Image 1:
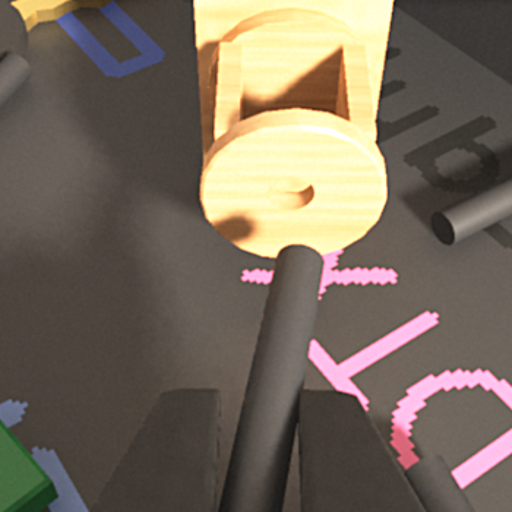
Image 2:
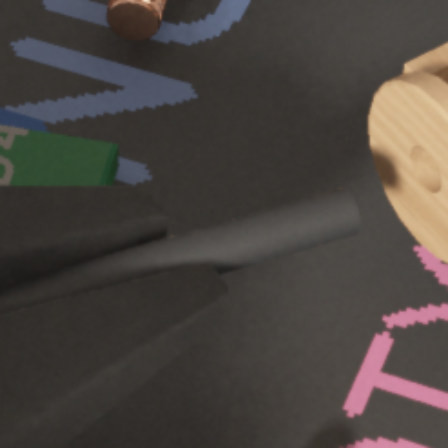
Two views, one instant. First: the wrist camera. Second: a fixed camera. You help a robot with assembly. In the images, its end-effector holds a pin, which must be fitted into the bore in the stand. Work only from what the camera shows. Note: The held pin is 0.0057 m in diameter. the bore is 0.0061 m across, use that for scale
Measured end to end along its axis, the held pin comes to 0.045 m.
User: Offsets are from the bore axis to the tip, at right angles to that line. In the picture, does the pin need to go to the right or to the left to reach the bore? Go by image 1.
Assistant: It needs to go to the left.

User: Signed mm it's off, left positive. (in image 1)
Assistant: -0.9 mm

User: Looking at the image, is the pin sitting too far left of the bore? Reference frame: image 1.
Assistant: No

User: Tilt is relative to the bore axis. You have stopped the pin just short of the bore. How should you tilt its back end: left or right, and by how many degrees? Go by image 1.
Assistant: Right, 9.6°

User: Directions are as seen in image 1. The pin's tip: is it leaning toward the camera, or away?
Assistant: away

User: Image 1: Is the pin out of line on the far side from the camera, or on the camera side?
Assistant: On the camera side, 0.7 mm.
